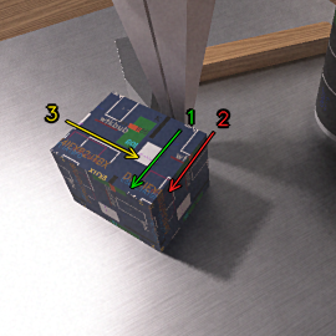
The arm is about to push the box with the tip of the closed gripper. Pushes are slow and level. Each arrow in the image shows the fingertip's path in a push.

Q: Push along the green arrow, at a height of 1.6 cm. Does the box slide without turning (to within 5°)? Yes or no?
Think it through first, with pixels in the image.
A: The push goes from [179, 130] to [132, 187].
In the image, it goes mostly down.
The center of mass is at [136, 169]. Projected to the push's height, it's at [138, 179].
The push's line passes through the center of mass.
Pushing down, through the center of mass, slides it with almost no turn.
Answer: Yes
